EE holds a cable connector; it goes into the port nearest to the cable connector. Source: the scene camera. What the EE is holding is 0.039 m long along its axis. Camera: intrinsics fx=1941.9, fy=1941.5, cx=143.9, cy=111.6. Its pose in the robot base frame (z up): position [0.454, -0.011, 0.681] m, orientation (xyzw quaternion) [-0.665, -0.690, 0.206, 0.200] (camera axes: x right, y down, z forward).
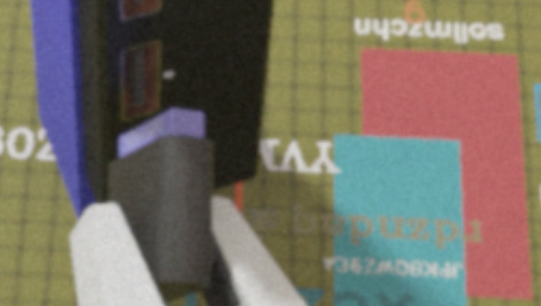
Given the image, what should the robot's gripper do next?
Tilt the cable connector's rear end 23 degrees right and 13 degrees to the near side, pivoting on its leading end. Twist it 23 degrees counterclockwise, as seen from its rear end. Shift the cable connector 1 mm to the far side. Then guide it straight in.
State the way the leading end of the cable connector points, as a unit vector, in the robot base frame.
[-0.96, -0.02, 0.29]
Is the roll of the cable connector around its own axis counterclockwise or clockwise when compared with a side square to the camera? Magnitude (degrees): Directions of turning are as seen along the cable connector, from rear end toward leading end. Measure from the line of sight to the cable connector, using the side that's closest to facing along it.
clockwise, 26 degrees
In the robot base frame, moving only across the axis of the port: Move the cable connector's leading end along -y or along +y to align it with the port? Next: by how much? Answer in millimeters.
0 mm
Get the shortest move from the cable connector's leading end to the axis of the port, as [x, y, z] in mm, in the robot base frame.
[0.0, 0.0, -1.3]
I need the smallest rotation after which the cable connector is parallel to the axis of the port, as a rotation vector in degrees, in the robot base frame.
[6, -16, 20]
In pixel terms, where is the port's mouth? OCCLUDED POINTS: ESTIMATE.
(140, 81)
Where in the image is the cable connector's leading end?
(160, 125)
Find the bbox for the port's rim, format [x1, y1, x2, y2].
[123, 41, 157, 119]
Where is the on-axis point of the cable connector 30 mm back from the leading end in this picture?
(158, 256)
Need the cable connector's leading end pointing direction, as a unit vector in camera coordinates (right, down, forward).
[0.02, -0.96, 0.28]
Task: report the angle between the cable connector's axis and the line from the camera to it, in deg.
74 degrees
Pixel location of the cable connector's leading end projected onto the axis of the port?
(160, 128)
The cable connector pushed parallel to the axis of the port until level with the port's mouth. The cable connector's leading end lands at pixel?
(140, 78)
